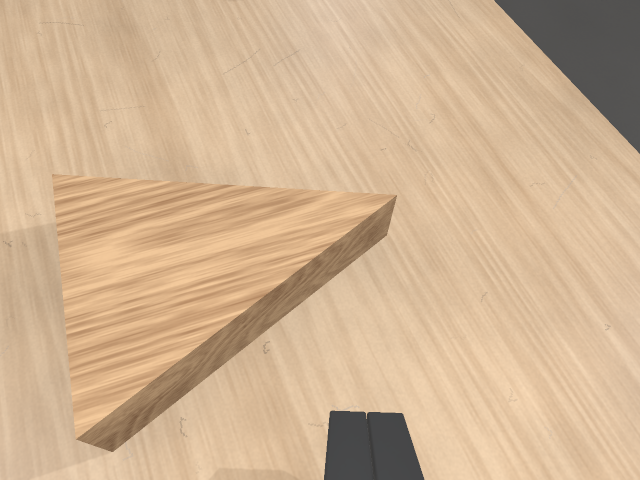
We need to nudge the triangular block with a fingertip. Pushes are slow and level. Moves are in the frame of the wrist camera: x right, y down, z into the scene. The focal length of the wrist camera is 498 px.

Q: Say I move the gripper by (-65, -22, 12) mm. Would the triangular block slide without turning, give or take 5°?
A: No.

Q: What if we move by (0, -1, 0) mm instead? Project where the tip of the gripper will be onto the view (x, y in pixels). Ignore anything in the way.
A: (363, 452)

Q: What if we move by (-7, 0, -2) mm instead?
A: (330, 461)

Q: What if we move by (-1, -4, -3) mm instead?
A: (358, 443)
